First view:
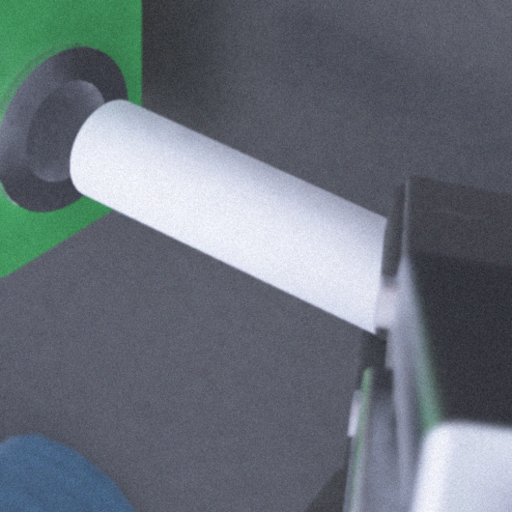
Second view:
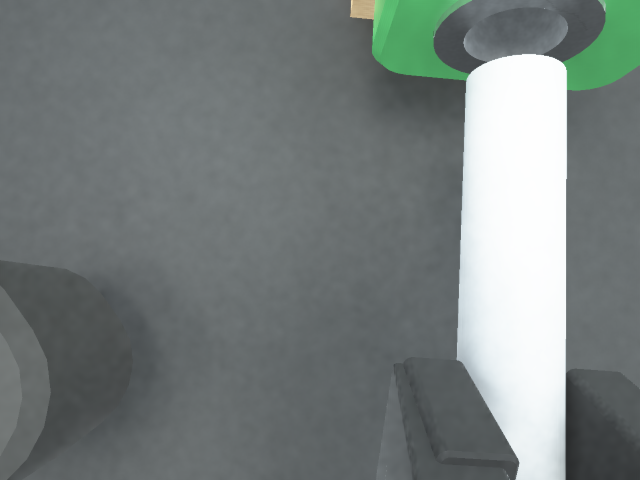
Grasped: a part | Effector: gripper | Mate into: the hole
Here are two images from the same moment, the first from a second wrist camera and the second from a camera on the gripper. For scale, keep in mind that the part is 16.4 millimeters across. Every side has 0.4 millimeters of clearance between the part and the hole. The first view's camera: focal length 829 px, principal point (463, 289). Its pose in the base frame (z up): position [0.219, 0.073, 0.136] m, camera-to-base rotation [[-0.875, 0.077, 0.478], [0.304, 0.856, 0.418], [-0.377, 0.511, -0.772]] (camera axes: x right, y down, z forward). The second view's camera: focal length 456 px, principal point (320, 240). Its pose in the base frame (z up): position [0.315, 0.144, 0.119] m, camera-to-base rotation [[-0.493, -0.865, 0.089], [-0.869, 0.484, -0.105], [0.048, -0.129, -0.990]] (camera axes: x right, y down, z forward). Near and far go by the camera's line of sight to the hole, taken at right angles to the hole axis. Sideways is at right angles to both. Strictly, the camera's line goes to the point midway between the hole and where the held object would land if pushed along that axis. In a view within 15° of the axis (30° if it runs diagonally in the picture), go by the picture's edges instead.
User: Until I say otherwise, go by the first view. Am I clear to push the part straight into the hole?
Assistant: Yes. It's lined up and straight, so guide it straight in.
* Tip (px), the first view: (108, 148)
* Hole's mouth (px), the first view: (68, 132)
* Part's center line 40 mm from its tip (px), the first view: (327, 250)
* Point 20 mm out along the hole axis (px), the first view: (172, 180)
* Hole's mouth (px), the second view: (513, 38)
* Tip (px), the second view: (514, 79)
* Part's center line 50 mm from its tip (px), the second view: (508, 367)
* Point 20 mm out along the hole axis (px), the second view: (511, 144)
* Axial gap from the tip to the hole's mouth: 8 mm
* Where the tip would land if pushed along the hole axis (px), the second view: (515, 38)
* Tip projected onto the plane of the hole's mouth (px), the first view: (68, 130)
